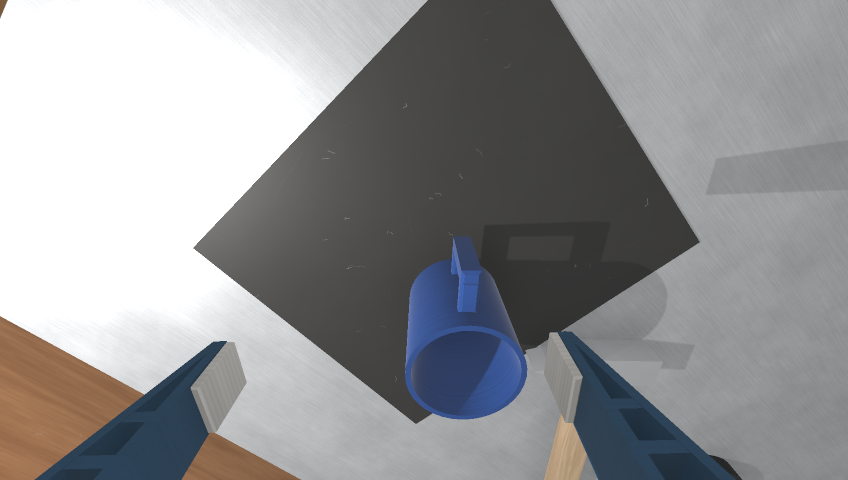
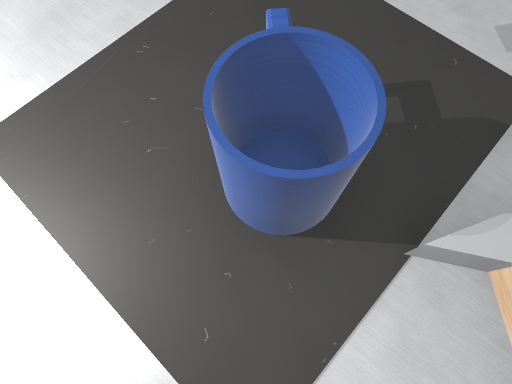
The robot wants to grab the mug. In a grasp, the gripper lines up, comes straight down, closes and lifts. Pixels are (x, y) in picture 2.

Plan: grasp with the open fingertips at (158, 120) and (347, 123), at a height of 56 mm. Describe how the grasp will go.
A finger hits the mug on the way in.
